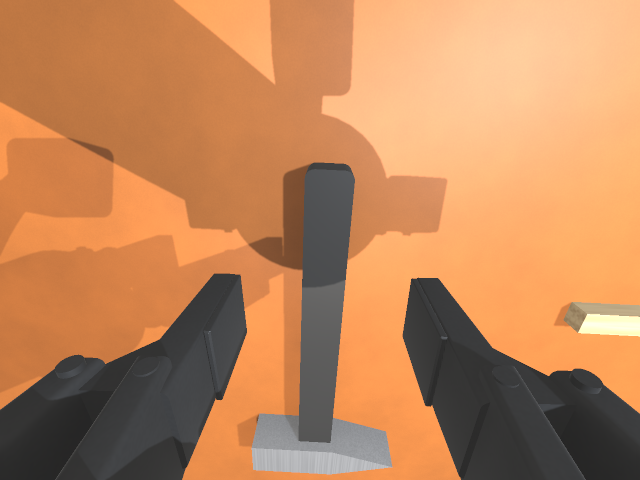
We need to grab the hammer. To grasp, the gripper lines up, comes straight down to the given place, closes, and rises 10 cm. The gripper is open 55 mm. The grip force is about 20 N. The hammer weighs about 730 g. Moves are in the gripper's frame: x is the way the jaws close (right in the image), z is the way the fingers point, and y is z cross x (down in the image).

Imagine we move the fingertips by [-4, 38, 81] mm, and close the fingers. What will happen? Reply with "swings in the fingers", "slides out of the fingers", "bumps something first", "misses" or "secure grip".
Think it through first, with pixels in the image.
Open fingertips: [276, 277] and [362, 279]
Their height above the table: 17 mm
Way in: clear.
The fingers overlap it by 5 mm from their tips.
Width at the pads: 27 mm
Once gripped, the pads press on it head-on.
Weight: about 730 g
Center of mass: [310, 432], 157 mm horizontally from the middle of where it's gripped
That's more twist than the pads can resist.
Answer: swings in the fingers

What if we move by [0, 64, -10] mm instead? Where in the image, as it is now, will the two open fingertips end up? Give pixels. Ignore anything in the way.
[253, 451] and [391, 456]

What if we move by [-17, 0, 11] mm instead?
[208, 286] and [353, 289]

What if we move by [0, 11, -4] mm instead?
[244, 338] and [404, 342]

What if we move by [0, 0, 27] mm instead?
[261, 265] and [390, 268]
